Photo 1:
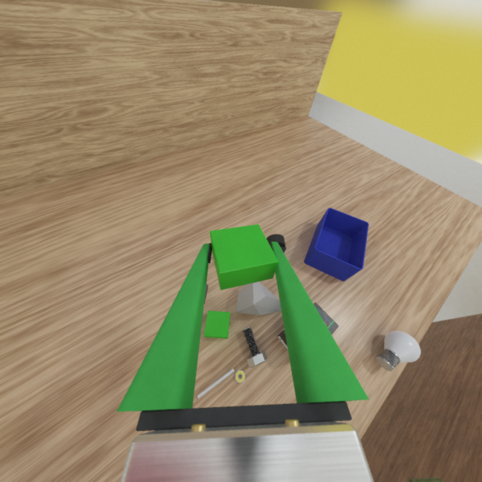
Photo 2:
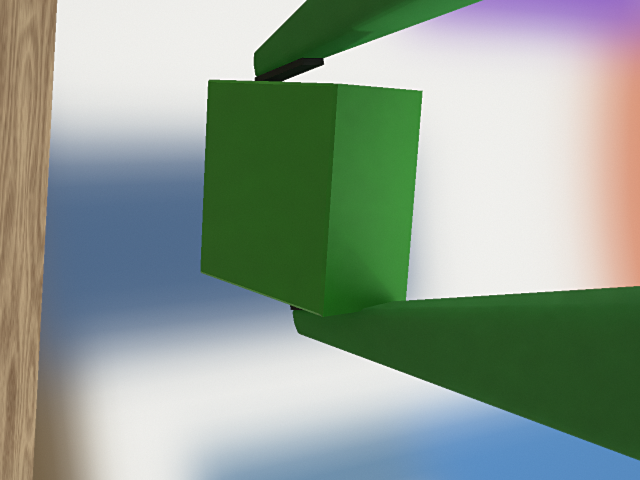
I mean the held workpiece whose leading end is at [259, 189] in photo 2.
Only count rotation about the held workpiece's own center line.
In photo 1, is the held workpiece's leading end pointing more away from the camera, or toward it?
Away

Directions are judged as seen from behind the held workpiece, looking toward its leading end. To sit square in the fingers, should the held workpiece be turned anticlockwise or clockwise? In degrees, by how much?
14 degrees clockwise

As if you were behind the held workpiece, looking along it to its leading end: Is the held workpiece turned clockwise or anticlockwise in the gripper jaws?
Anticlockwise

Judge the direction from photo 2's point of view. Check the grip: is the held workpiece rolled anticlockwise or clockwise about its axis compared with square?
Clockwise
